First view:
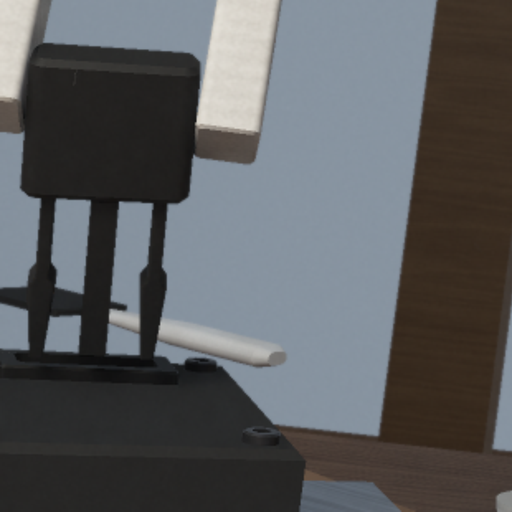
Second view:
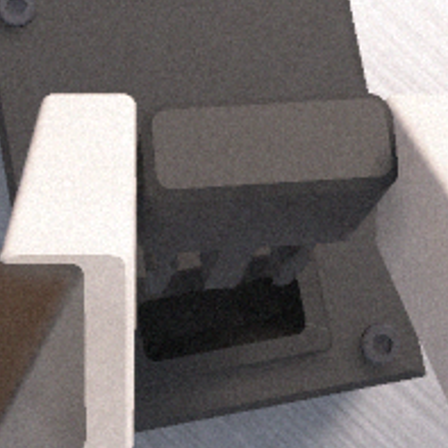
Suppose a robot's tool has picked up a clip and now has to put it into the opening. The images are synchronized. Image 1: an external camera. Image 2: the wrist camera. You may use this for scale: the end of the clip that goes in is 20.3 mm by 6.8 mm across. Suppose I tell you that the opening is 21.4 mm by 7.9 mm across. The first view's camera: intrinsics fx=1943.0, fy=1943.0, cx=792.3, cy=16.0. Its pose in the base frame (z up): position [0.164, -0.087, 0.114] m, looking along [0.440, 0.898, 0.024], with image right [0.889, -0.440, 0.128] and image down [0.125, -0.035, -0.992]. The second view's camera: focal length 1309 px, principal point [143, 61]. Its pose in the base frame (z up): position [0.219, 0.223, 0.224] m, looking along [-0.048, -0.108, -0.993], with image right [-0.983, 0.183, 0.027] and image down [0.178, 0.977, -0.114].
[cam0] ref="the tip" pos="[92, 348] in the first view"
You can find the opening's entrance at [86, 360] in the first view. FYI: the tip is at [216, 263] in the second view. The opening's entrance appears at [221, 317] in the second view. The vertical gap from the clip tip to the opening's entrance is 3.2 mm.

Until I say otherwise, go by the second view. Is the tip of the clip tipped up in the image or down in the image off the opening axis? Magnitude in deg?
15.6 degrees down
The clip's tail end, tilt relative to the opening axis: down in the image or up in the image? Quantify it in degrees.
15.6 degrees up
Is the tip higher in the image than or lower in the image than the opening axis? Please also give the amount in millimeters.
7.1 mm higher
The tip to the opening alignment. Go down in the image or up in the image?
down
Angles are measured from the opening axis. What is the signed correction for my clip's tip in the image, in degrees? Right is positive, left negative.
1.8°
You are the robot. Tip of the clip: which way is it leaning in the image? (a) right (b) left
b
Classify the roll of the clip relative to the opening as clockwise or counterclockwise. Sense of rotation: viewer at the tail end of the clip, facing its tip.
clockwise
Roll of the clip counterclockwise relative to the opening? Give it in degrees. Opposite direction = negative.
-6.5
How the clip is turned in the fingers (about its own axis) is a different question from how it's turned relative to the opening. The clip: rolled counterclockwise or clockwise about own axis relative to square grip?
counterclockwise
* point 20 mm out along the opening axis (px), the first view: [103, 235]
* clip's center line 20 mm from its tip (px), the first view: [102, 229]
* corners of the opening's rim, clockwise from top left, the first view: [13, 352], [152, 358], [159, 368], [17, 361]
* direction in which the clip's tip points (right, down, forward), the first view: [-0.17, 0.96, 0.24]
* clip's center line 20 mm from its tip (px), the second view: [235, 222]
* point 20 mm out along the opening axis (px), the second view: [237, 331]
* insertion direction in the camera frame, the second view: [-0.03, 0.11, 0.99]
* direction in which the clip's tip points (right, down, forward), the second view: [-0.06, 0.38, 0.92]
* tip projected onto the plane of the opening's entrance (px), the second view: [214, 262]
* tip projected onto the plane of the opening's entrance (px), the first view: [89, 369]
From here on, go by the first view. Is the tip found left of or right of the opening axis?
right
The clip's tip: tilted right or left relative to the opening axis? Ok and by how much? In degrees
2.6 degrees right
